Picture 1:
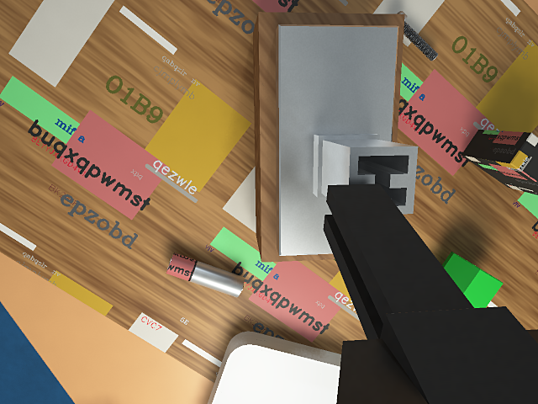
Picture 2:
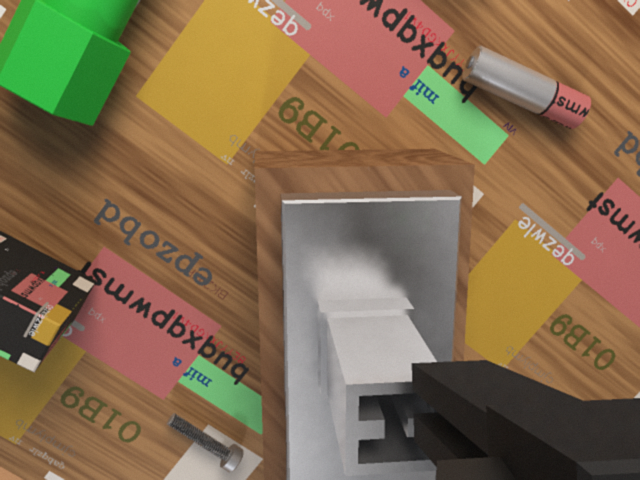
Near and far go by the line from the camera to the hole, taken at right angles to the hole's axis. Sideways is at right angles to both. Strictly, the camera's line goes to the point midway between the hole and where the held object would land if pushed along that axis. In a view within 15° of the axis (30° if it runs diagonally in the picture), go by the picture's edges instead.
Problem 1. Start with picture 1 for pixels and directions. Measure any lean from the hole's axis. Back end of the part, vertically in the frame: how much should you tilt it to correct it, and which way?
14°, up
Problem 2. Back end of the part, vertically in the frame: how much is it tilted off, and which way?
14°, down
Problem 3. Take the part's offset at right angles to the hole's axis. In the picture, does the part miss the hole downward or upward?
It misses downward in the picture.
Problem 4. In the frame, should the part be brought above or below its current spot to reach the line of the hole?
Above
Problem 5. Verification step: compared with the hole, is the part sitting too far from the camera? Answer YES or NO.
NO
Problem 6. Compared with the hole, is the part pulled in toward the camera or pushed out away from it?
Pulled in
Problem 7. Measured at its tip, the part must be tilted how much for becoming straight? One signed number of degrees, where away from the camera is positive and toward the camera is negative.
+9°
